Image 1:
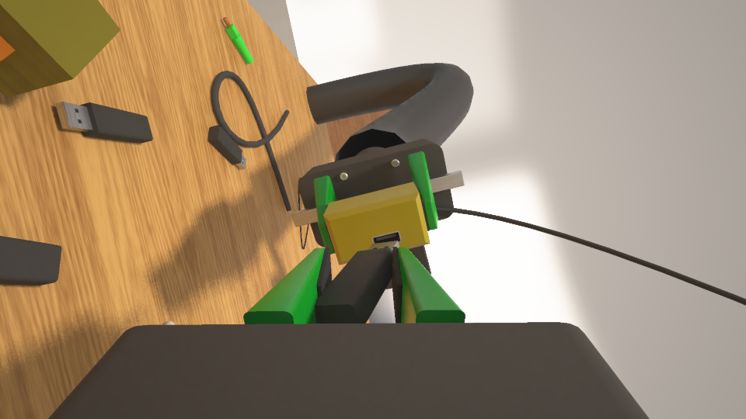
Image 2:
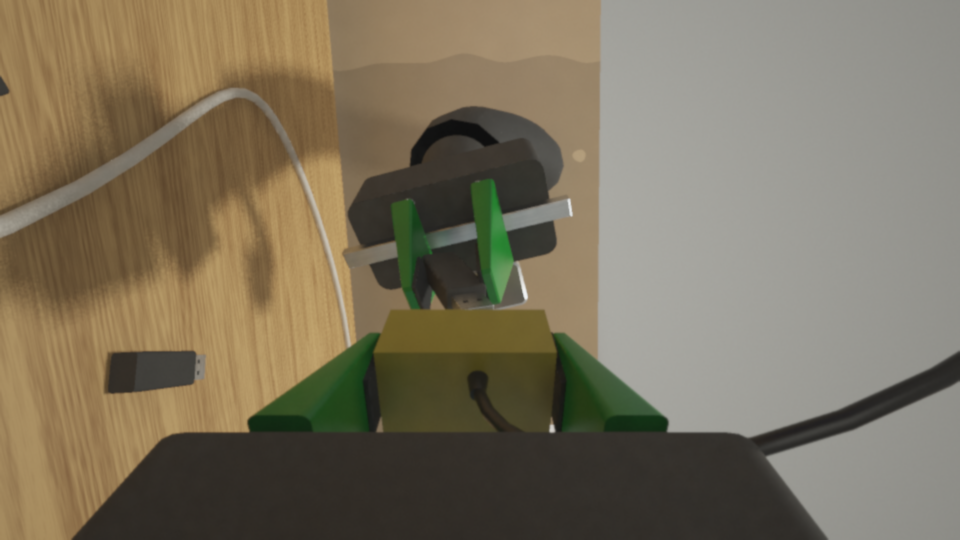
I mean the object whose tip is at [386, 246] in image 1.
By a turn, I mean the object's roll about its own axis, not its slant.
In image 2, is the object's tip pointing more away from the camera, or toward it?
toward
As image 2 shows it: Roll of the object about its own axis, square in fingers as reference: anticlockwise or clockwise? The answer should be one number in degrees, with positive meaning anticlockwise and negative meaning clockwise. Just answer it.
-17
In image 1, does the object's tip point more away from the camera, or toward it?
away
